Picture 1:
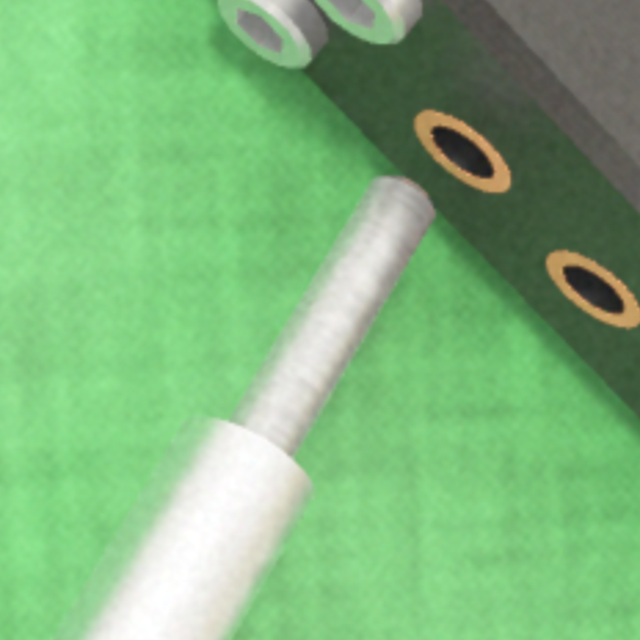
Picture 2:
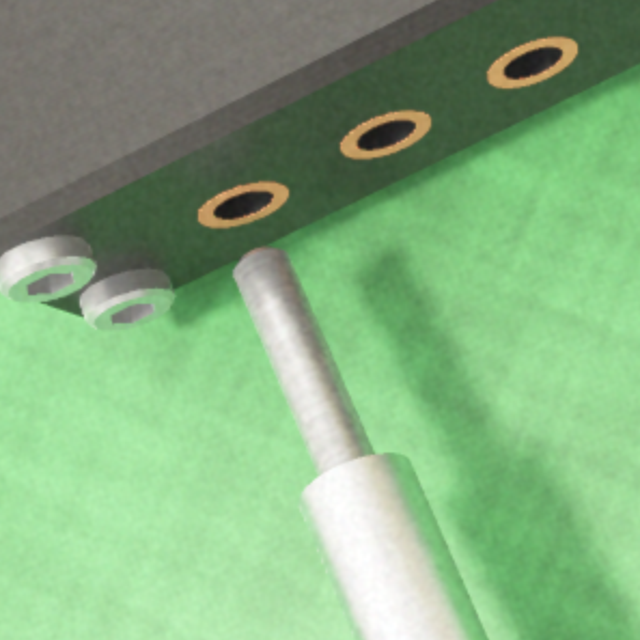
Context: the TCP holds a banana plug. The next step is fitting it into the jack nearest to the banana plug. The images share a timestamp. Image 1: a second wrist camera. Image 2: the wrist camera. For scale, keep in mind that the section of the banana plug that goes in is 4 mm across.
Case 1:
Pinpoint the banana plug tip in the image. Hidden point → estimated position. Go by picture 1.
(407, 191)
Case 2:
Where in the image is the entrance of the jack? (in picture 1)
(462, 152)
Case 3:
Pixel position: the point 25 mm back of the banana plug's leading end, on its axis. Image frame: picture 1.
(183, 570)
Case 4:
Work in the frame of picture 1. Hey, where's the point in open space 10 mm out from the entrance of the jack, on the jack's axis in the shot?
(356, 288)
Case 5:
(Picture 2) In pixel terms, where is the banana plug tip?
(258, 258)
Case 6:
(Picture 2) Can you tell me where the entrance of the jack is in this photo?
(243, 204)
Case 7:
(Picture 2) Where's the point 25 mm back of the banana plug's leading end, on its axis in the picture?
(394, 576)
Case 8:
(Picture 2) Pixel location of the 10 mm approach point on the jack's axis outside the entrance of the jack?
(292, 337)
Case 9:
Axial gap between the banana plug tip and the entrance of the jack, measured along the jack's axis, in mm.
3.5 mm
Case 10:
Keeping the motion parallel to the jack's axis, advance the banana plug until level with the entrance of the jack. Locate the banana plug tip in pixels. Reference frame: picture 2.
(241, 212)
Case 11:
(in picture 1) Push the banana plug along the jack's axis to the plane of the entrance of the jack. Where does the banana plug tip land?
(444, 144)
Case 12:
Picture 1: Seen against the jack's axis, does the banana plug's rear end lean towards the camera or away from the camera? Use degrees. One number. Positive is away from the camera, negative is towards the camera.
-4
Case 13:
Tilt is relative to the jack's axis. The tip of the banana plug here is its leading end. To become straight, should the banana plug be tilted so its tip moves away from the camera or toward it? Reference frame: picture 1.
It should be tilted so its tip moves toward the camera.
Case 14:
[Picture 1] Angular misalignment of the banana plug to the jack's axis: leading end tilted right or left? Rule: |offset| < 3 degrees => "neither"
Left
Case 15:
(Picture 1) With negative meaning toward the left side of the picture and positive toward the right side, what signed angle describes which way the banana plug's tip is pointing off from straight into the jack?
-7°
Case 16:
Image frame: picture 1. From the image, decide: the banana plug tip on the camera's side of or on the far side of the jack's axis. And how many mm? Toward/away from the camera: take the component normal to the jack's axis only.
Far side, 0.8 mm
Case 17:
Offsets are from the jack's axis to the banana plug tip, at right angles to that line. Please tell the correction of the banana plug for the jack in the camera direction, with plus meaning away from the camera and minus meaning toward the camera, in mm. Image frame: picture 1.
-0.8 mm
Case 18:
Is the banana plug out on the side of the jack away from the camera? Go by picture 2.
Yes
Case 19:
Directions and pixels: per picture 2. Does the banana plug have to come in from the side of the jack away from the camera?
Yes
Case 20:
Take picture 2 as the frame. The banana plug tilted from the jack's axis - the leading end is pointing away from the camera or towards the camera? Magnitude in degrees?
Away, 8 degrees
